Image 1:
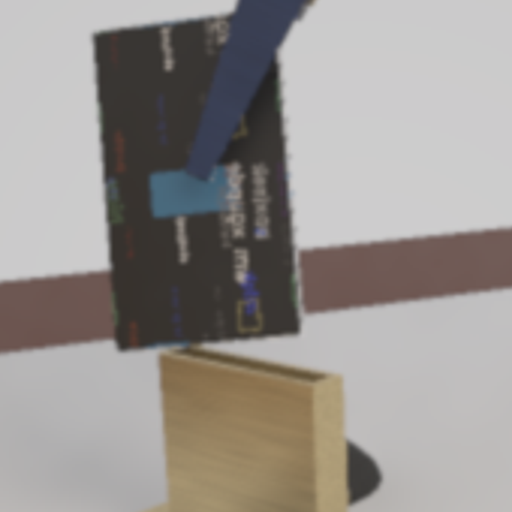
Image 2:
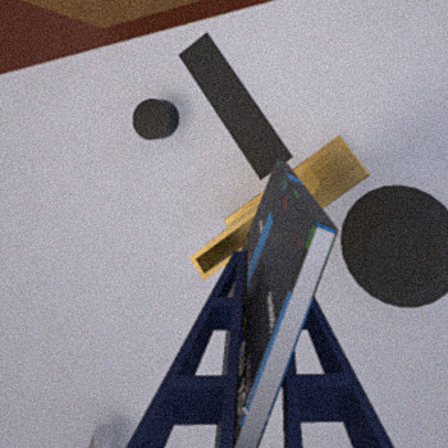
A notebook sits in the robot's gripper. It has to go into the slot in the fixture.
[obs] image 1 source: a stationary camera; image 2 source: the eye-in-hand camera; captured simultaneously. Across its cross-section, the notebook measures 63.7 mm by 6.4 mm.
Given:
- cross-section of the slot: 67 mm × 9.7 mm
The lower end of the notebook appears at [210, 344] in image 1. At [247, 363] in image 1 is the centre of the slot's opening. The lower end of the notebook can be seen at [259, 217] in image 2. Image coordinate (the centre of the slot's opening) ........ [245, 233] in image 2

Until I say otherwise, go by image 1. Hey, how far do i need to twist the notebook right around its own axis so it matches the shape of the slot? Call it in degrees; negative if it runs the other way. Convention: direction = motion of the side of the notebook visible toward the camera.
-32
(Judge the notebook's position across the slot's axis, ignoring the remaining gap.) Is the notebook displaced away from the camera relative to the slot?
Yes
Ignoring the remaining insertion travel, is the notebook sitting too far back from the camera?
Yes.
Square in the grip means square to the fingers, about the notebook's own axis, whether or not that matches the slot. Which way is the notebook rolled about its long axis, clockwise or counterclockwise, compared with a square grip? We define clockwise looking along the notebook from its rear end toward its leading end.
Clockwise
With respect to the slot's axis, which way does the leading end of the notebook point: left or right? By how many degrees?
Right, 1°
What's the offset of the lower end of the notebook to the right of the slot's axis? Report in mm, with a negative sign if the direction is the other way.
-11.9
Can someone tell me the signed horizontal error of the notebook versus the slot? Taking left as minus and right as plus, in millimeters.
-11.9 mm
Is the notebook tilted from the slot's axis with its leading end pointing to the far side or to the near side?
Near side
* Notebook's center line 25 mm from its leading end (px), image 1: [204, 270]
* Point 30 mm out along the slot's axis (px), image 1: [242, 274]
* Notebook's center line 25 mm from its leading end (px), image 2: [261, 233]
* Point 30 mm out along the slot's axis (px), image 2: [225, 253]
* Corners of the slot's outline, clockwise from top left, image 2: [195, 259], [288, 191], [298, 206], [204, 274]
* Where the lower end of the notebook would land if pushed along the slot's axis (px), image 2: [262, 214]
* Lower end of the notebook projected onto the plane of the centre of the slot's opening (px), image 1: [210, 359]
